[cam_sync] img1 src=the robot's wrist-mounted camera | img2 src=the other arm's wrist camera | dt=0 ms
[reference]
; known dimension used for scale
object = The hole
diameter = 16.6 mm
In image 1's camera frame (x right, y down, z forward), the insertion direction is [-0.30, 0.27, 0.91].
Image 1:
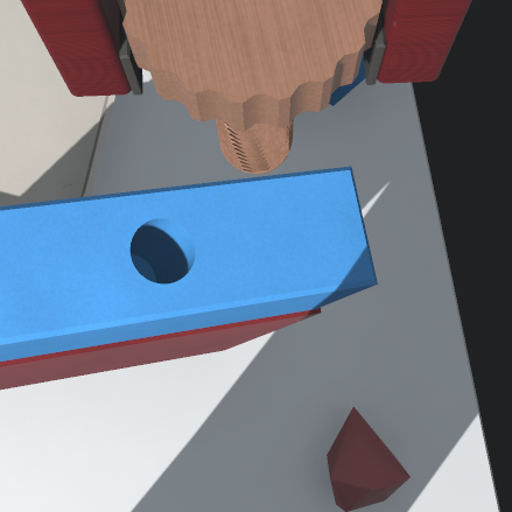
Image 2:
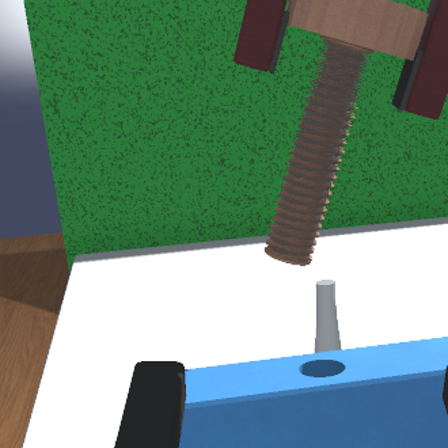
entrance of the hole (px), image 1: [163, 250]
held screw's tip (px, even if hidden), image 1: [256, 140]
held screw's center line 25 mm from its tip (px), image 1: [254, 100]
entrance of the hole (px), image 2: [321, 368]
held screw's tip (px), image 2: [287, 257]
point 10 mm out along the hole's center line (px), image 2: [320, 341]
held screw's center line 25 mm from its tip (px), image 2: [309, 178]
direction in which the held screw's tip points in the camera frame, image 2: [-0.25, 0.87, 0.42]
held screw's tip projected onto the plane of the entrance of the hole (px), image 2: [294, 387]
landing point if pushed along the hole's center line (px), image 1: [201, 193]
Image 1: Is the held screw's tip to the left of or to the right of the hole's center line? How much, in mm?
10 mm right
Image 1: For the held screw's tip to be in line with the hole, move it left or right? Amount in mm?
10 mm left
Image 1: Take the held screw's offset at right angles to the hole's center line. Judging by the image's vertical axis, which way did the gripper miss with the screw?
Up
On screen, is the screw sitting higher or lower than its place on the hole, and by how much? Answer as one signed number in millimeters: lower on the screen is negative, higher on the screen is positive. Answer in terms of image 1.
+16 mm
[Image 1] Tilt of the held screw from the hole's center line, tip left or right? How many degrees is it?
19 degrees right
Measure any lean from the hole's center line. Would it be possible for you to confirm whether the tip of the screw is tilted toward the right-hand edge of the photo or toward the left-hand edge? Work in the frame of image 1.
It is tilted toward the right-hand edge.
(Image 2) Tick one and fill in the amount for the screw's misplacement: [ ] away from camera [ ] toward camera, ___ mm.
Toward camera, 16 mm
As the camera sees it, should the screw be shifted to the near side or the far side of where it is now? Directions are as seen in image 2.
the far side
